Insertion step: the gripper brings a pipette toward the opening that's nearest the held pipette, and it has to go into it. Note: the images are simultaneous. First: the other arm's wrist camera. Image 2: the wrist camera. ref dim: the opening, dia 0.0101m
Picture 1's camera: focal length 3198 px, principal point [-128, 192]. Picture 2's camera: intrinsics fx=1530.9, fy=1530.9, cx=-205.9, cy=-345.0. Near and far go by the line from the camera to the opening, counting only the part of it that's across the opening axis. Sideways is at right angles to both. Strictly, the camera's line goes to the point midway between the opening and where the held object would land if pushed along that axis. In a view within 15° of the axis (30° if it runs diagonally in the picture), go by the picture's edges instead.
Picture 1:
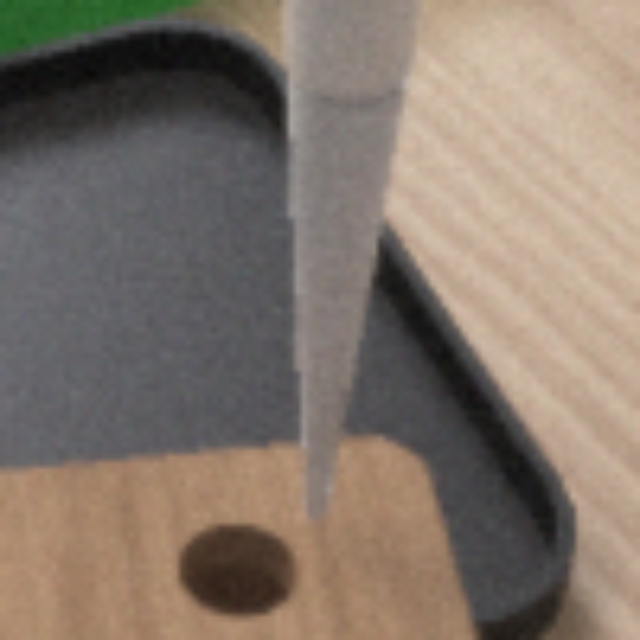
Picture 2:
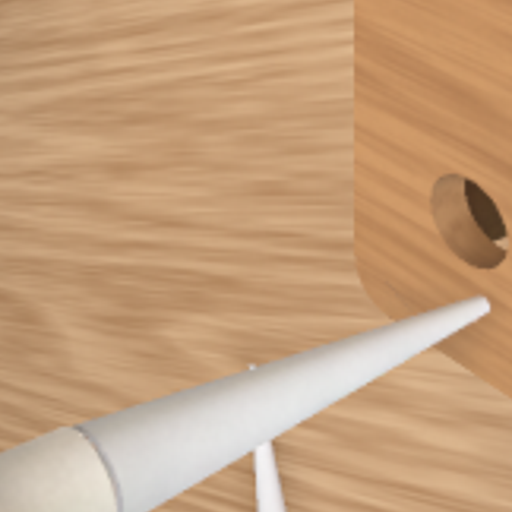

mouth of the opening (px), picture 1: [238, 569]
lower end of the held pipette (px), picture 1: [315, 514]
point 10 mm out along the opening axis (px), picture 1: [244, 492]
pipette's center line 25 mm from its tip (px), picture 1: [330, 310]
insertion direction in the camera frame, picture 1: [0.03, 0.72, 0.70]
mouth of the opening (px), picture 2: [468, 221]
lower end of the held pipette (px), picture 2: [482, 304]
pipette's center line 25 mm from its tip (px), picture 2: [306, 382]
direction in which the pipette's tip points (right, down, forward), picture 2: [0.89, -0.13, 0.43]
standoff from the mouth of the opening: 2 mm
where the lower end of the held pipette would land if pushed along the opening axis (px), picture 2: [495, 298]
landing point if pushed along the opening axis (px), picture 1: [314, 529]
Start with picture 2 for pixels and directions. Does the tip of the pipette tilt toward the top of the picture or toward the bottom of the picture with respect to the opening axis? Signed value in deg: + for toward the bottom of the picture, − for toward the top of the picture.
1
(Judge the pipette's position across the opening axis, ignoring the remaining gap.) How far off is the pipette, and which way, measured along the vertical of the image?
8 mm toward the bottom
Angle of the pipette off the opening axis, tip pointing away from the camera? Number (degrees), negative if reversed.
1
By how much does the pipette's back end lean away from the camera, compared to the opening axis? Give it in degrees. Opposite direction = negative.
-1
